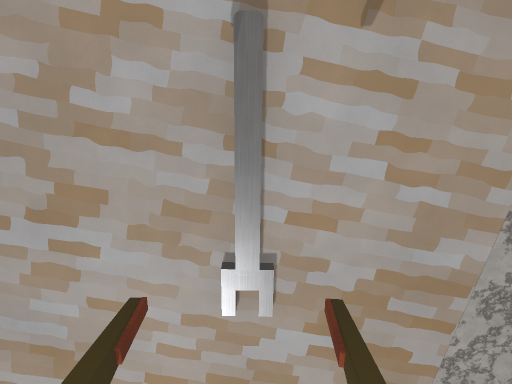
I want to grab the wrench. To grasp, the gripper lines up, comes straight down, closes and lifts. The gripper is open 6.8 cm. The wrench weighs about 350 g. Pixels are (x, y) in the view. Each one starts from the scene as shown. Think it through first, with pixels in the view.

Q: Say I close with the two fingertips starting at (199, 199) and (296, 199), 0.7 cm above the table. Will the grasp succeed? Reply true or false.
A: Way in: clear.
The fingers overlap it by 0.3 cm from their tips.
Width at the pads: 1.7 cm
Once gripped, the pads press on it head-on.
Weight: about 350 g
Center of mass: (248, 195), 0.2 cm horizontally from the middle of where it's gripped
The pads can hold that.
Answer: true

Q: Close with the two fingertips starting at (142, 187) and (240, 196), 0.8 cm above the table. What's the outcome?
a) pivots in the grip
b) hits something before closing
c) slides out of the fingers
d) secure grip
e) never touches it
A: Way in: a finger hits the wrench at (240, 201).
Answer: b
